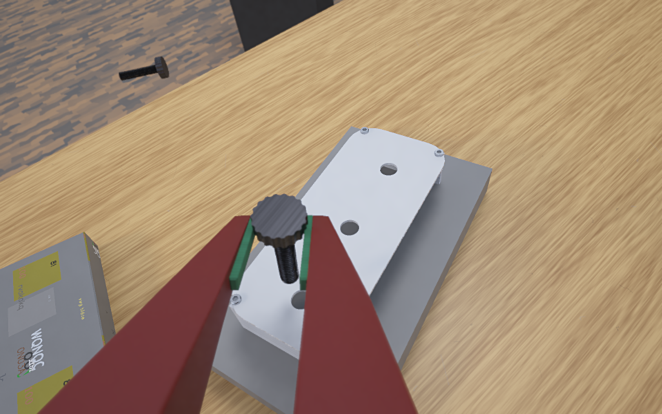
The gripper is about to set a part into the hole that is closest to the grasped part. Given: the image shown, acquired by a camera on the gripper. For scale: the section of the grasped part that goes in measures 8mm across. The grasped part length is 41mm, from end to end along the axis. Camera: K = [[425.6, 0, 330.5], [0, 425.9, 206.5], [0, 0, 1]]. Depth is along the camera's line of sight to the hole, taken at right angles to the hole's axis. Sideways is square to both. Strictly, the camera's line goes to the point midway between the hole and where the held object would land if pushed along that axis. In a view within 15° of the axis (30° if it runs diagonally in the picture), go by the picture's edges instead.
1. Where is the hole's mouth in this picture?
[301, 299]
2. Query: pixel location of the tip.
[289, 276]
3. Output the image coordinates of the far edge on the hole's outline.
[298, 290]
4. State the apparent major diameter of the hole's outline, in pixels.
22
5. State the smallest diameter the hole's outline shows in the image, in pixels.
19
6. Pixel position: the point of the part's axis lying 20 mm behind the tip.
[285, 249]
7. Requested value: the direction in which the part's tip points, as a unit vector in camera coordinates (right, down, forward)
[0.01, 0.63, 0.78]
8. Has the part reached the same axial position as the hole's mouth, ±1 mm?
no
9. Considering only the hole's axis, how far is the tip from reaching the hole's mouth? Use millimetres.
16.9 mm
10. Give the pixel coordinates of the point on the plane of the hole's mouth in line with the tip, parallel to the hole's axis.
[296, 295]
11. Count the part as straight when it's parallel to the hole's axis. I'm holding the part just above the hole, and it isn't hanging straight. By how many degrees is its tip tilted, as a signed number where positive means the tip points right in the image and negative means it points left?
-5.4°
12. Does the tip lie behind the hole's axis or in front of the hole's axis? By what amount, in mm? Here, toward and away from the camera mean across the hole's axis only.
2.8 mm behind
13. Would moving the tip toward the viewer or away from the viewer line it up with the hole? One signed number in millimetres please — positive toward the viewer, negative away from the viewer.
2.8
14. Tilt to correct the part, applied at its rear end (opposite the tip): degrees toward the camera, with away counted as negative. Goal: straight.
-2.2°
